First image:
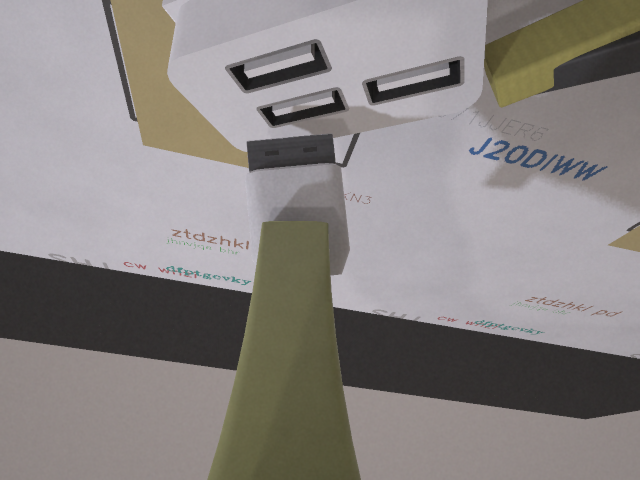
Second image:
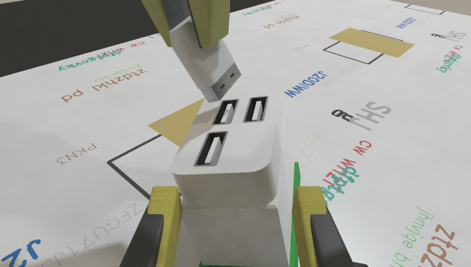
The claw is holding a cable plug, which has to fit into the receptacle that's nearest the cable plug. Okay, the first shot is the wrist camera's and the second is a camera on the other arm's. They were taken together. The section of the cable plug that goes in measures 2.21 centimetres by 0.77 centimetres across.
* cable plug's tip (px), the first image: (290, 141)
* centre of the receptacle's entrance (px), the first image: (302, 109)
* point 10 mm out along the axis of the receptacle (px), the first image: (302, 139)
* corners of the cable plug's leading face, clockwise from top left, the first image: (246, 140), (332, 132), (330, 143), (250, 150)
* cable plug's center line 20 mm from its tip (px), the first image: (297, 216)
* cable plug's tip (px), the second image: (225, 88)
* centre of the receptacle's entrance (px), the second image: (226, 111)
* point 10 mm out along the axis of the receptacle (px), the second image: (221, 93)
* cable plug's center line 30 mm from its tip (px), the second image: (193, 33)
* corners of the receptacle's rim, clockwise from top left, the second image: (223, 101), (237, 99), (229, 123), (213, 124)
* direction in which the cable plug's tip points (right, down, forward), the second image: [0.47, 0.76, 0.46]
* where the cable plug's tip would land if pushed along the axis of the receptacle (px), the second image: (230, 108)
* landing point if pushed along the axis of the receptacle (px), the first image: (291, 106)
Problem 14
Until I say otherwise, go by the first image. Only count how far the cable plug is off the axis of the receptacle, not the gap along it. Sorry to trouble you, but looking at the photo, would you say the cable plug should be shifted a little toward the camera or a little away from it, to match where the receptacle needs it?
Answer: away
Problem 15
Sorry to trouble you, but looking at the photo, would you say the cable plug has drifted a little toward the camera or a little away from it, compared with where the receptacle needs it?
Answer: toward
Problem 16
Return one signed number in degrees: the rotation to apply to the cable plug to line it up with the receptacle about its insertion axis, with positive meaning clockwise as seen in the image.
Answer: -21
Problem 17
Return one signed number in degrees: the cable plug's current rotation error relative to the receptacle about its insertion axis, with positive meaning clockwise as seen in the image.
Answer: 21
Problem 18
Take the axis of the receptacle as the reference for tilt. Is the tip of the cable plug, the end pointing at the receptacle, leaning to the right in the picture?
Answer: No
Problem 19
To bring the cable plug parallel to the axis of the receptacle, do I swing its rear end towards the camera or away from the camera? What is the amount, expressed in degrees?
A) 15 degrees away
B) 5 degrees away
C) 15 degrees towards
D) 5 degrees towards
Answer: C
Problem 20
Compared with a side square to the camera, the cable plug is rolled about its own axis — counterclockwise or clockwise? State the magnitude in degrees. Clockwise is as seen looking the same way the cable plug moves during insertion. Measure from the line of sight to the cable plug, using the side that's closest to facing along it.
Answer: counterclockwise, 1 degree
